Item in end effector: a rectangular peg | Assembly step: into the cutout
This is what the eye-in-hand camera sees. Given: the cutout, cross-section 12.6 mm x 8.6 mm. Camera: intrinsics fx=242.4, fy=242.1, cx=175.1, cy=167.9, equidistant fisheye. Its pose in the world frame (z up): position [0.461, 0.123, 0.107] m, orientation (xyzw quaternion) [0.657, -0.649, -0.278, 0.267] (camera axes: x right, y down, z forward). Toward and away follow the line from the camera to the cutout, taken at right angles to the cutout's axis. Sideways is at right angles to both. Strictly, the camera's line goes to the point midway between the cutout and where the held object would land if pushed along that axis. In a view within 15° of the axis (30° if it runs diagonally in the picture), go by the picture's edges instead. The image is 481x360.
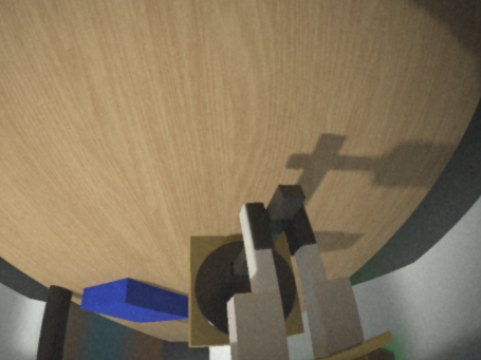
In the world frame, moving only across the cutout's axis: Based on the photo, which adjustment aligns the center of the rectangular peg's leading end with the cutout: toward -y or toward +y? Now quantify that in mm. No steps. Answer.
-y, 2 mm
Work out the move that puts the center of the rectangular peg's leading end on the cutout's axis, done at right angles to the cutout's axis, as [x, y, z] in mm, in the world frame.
[0.0, -1.7, -5.3]
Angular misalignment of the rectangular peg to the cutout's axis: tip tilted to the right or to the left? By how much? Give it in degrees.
Left, 1.5 deg
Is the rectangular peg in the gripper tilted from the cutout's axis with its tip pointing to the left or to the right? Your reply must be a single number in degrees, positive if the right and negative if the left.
-1.5
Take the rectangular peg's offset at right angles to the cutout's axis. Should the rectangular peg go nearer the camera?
No
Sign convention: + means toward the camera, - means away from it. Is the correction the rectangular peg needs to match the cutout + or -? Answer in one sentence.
The correction is -.
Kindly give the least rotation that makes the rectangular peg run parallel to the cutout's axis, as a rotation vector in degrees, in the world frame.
[0, -2, 4]
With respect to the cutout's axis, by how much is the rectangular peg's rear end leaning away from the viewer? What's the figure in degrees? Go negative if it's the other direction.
4.0
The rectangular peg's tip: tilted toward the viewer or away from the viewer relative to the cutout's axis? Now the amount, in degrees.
Toward, 4.0 deg
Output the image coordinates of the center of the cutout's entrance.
(240, 267)
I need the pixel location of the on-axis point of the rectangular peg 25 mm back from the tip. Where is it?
(253, 253)
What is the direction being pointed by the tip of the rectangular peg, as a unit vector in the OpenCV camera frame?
[-0.07, 0.73, 0.68]
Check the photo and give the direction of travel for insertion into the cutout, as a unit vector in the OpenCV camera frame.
[0.00, 0.70, 0.71]
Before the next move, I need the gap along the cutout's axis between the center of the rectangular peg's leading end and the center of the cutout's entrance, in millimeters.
9 mm
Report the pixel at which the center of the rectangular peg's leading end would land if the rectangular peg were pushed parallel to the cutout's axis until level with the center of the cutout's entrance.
(238, 273)
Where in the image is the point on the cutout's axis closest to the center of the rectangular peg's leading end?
(243, 262)
